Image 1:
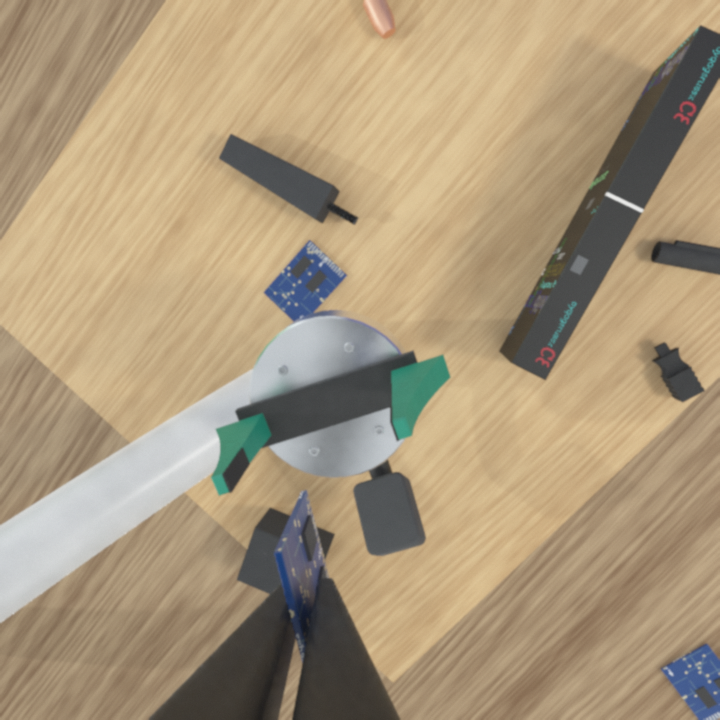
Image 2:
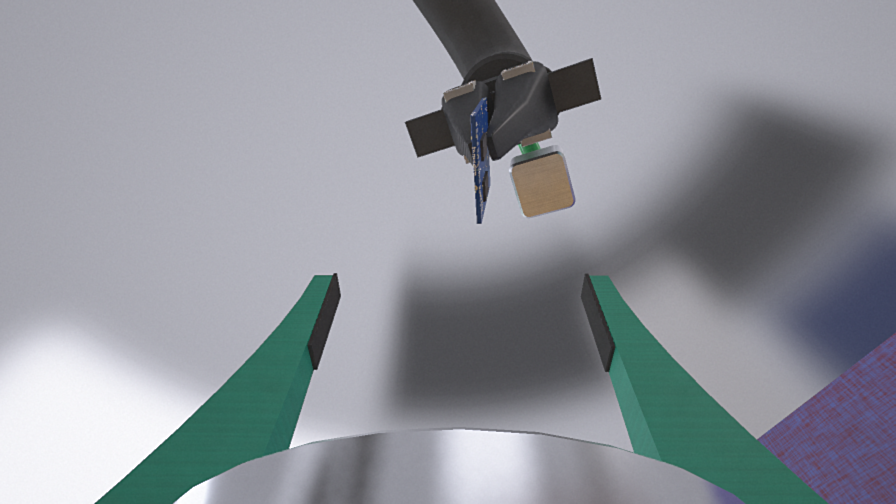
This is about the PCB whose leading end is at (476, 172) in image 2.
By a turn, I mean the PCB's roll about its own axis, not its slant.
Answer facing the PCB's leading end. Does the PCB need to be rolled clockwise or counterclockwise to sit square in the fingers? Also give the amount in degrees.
14.4 deg counterclockwise
